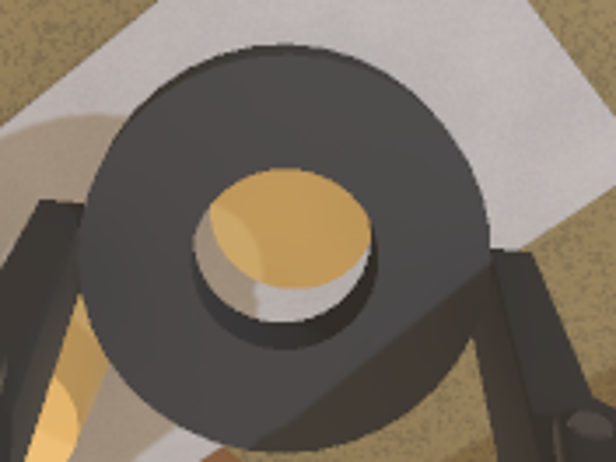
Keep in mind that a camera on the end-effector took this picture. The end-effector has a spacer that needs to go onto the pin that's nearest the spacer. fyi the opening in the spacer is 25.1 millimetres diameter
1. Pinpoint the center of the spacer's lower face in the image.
(282, 238)

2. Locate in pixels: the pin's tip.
(292, 214)

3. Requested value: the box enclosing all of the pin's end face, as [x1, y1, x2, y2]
[210, 135, 375, 289]

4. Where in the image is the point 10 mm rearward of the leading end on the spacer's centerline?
(284, 257)

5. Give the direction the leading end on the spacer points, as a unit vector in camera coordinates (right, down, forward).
[-0.02, -0.23, 0.97]

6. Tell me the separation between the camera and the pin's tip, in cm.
19.9 cm

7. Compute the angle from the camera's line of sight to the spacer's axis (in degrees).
15 degrees

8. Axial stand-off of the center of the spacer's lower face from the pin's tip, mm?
7 mm

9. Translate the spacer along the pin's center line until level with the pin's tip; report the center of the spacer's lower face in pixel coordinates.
(286, 218)

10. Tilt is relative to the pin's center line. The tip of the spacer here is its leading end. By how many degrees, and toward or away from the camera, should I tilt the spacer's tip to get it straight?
9 degrees, toward the camera.

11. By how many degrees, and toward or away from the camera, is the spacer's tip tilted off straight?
9 degrees, away from the camera.

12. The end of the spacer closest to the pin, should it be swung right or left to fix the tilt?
It should be swung right.
